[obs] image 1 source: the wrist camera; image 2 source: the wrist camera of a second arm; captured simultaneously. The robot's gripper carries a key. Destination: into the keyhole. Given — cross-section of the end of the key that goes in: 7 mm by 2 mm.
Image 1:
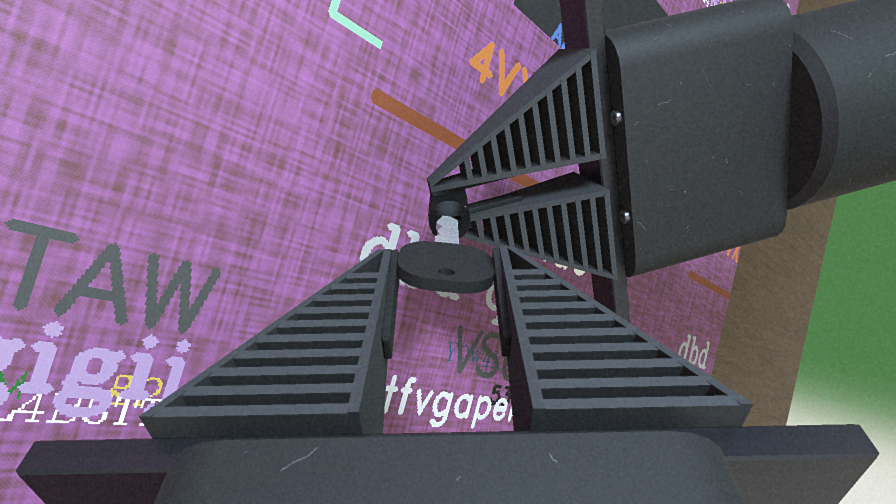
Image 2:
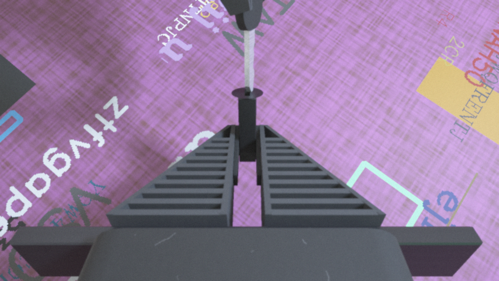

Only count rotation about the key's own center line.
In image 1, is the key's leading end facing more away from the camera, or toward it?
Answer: Away

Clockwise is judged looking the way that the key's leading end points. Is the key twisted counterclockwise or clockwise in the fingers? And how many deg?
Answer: Clockwise, 7.4°
